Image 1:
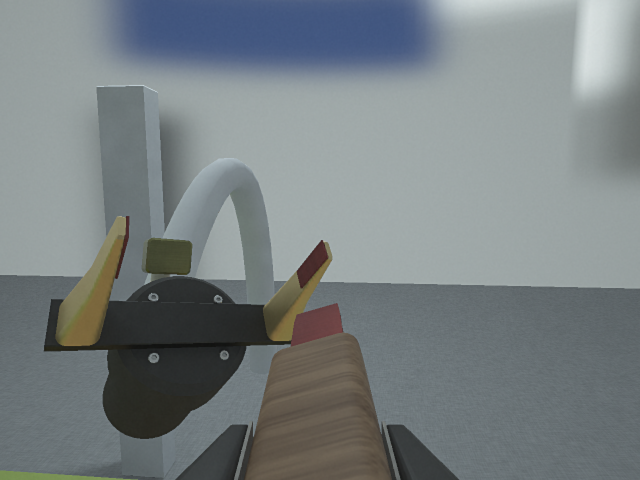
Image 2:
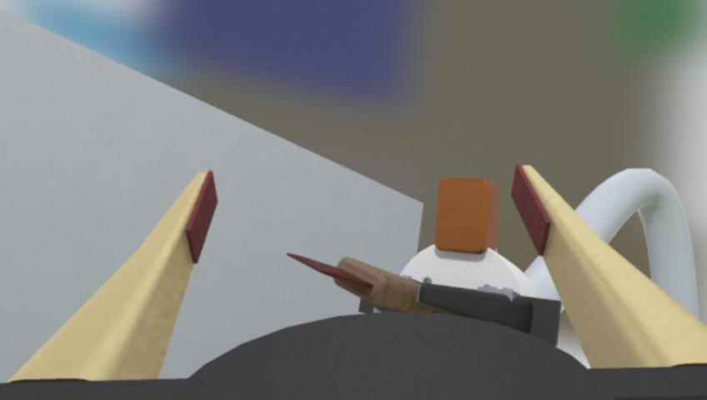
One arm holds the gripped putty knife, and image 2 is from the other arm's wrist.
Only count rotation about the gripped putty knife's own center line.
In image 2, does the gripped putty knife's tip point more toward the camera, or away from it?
Toward

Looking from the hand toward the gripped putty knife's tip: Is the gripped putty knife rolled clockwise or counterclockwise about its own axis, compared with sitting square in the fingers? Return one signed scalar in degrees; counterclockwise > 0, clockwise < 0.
17

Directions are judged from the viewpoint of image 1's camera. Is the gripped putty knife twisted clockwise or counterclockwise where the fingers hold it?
Counterclockwise

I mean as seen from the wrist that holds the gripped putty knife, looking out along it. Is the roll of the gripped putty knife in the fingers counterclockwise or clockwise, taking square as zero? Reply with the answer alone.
Counterclockwise

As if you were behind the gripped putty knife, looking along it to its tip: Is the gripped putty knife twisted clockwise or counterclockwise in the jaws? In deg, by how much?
Counterclockwise, 17°
